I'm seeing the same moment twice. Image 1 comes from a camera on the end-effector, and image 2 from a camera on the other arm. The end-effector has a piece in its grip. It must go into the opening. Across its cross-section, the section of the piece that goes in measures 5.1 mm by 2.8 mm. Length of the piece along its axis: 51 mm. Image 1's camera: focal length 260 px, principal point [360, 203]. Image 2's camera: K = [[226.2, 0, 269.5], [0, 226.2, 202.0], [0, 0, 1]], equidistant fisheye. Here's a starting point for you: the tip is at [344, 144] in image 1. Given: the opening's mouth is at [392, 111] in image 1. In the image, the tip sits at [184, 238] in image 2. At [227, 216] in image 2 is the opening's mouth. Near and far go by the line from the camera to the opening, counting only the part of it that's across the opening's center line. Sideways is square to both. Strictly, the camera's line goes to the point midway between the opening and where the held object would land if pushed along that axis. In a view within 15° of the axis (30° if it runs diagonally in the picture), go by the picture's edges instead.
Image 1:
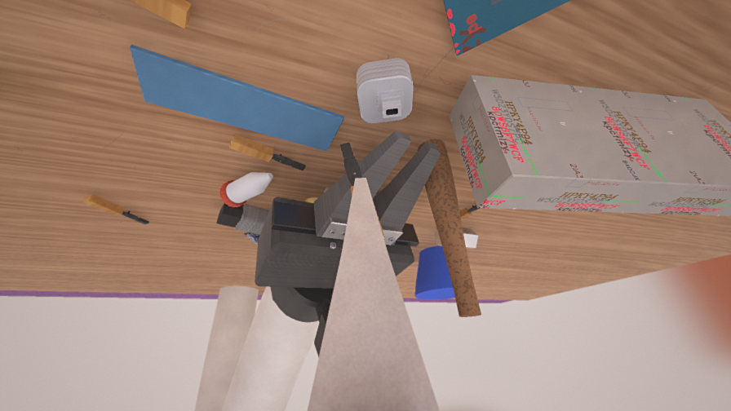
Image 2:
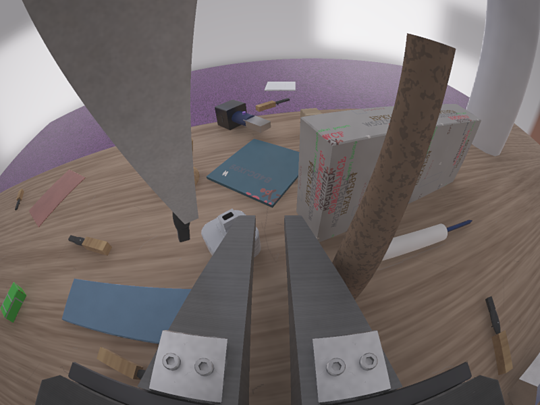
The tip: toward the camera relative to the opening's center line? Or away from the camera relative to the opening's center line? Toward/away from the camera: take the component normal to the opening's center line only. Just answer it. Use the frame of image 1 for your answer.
away
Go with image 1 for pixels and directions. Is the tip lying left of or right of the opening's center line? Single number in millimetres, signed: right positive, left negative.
-24
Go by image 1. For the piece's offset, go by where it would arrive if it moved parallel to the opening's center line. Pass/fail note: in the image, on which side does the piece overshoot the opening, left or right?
Left
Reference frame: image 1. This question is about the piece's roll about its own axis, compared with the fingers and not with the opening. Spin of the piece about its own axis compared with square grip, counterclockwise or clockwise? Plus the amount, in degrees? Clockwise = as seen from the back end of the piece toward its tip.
Unclear from this view: somewhere between 20 deg clockwise and 8 deg counterclockwise. A closer look or another angle would help.
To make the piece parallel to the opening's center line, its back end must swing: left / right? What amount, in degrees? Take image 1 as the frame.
left, 13 deg
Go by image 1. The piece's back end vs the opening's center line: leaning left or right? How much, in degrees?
right, 13 deg
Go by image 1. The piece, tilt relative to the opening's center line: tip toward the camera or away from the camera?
toward
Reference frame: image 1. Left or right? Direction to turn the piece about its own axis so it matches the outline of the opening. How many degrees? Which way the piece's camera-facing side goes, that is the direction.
Can't tell exactly from this view: probably between 26 deg left and 2 deg right. I'd look again from closer, or from another side.
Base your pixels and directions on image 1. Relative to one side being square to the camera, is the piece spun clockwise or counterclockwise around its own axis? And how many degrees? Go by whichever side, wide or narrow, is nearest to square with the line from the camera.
Can't tell exactly from this view: somewhere between 12 deg clockwise and 16 deg counterclockwise. I'd look again from closer, or from another side.
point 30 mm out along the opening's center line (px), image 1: [399, 159]
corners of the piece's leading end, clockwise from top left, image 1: [339, 144], [349, 142], [349, 145], [340, 147]
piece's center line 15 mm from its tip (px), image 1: [352, 170]
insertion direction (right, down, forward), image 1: [-0.04, -0.86, 0.51]
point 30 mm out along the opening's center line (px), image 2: [215, 169]
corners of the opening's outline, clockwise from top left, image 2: [222, 216], [230, 211], [233, 215], [224, 220]
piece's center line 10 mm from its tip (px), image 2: [182, 225]
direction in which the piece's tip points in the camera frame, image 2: [-0.23, 0.67, 0.70]
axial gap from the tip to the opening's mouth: 10 mm
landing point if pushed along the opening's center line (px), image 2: [191, 250]
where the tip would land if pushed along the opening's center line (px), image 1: [344, 130]
